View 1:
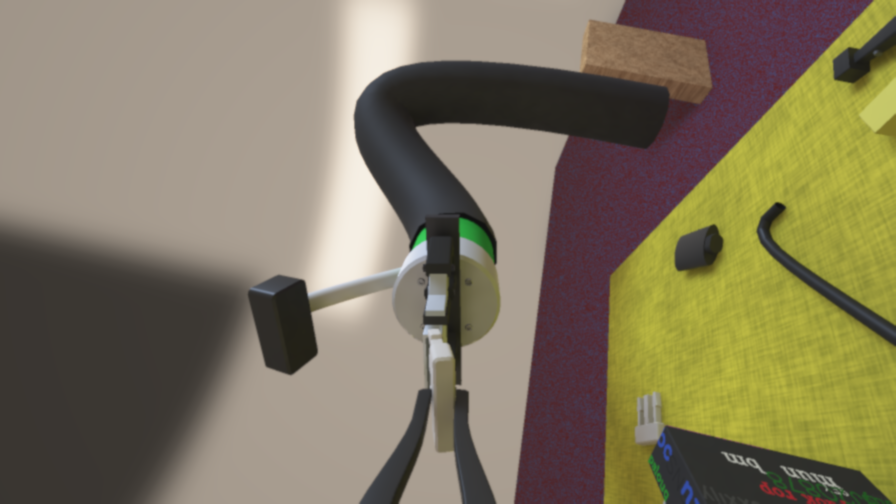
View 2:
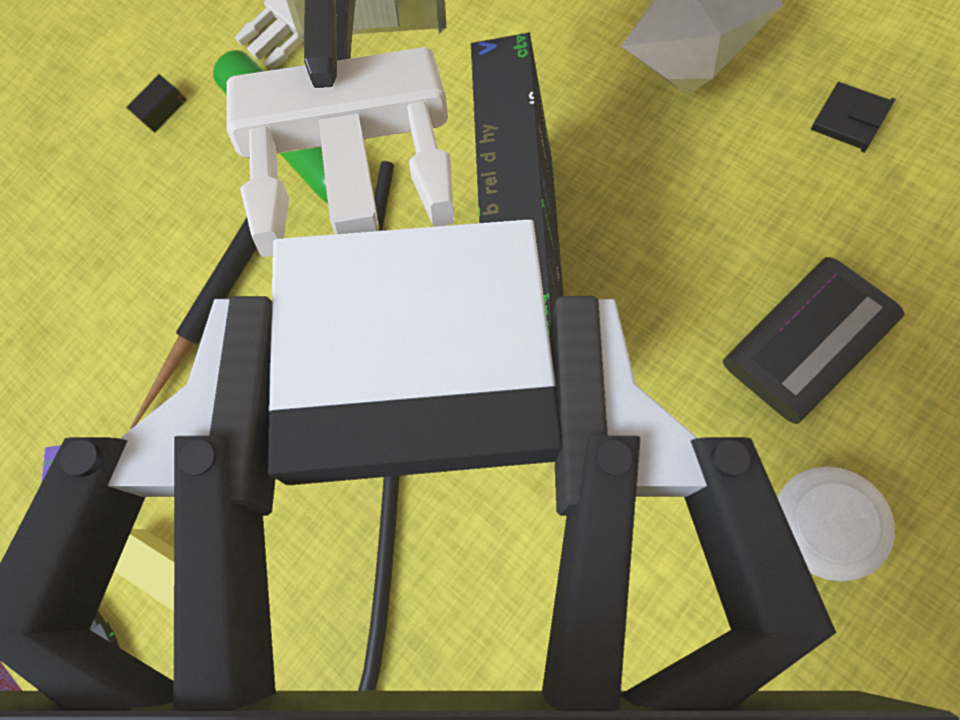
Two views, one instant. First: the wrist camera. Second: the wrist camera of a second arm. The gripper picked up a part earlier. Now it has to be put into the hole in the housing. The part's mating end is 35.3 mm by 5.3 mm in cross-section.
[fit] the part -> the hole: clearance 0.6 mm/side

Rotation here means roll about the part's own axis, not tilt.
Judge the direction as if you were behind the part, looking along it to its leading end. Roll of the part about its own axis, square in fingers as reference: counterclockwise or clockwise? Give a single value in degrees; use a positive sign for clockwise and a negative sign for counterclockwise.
-0.7
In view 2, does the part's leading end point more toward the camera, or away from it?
toward
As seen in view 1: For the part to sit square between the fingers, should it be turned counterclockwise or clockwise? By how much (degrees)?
0.7° clockwise
